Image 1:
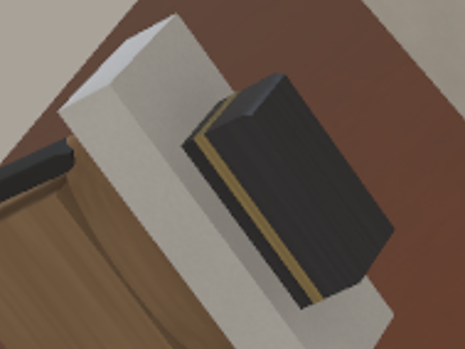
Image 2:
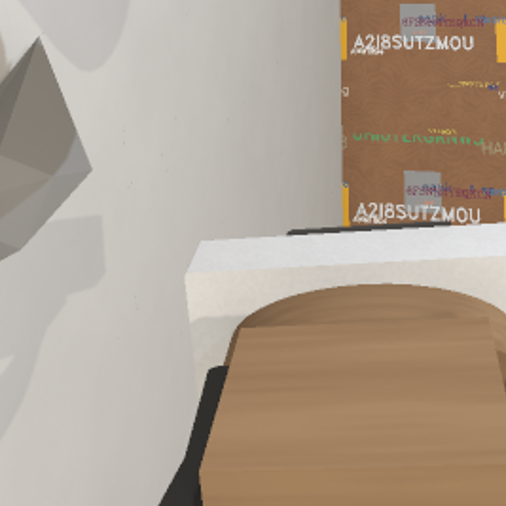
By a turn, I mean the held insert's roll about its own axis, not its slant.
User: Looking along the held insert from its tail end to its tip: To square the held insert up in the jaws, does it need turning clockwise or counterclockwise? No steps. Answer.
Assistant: Clockwise

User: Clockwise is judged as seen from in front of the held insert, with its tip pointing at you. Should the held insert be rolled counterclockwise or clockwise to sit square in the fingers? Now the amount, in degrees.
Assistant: Counterclockwise, 5 degrees

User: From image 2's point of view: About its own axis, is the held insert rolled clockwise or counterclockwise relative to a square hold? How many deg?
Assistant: Counterclockwise, 5 degrees

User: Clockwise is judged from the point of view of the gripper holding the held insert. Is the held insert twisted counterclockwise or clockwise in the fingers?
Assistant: Counterclockwise
